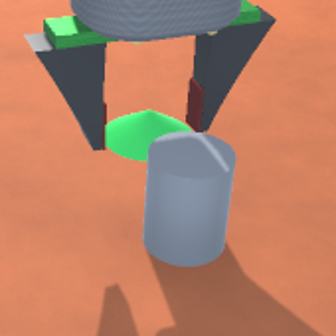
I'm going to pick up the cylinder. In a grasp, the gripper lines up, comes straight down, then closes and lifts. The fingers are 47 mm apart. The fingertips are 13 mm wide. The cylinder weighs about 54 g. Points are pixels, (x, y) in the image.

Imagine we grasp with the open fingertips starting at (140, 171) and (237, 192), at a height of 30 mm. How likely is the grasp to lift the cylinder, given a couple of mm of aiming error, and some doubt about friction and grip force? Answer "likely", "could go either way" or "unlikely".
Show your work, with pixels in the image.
Way in: clear.
The fingers overlap it by 19 mm from their tips.
Width at the pads: 39 mm
Once gripped, the pads press on it head-on.
Weight: about 54 g
Center of mass: (187, 198), 5 mm horizontally from the middle of where it's gripped
The pads can hold that.
Answer: likely
